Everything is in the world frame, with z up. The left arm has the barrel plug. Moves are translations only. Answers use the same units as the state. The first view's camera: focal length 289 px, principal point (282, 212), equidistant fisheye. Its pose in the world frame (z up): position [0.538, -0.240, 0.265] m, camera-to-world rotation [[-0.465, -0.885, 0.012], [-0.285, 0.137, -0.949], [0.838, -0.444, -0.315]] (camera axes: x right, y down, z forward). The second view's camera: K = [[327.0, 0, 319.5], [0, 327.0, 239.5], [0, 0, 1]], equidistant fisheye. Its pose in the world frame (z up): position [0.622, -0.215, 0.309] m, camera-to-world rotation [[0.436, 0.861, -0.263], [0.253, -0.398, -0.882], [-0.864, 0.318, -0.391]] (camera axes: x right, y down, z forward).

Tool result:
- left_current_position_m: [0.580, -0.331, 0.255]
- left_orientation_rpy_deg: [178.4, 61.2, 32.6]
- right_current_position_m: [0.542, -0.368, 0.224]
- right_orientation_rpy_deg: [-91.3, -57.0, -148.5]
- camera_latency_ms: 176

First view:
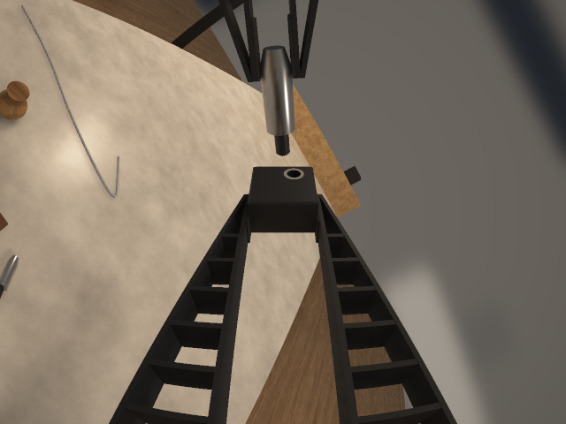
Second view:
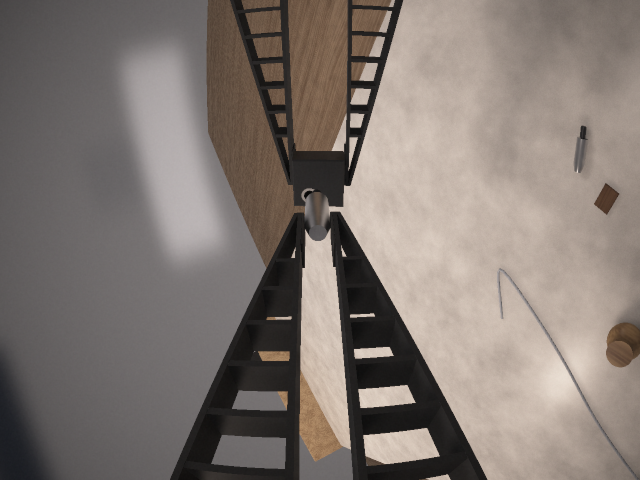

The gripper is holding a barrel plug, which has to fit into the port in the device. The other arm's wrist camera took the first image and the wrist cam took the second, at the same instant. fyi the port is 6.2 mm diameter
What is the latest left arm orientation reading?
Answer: [178.4, 61.2, 32.6]

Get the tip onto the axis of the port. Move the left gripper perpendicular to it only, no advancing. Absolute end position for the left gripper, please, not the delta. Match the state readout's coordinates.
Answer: [0.582, -0.339, 0.259]

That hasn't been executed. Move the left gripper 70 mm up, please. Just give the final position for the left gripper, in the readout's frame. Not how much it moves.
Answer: [0.580, -0.331, 0.325]
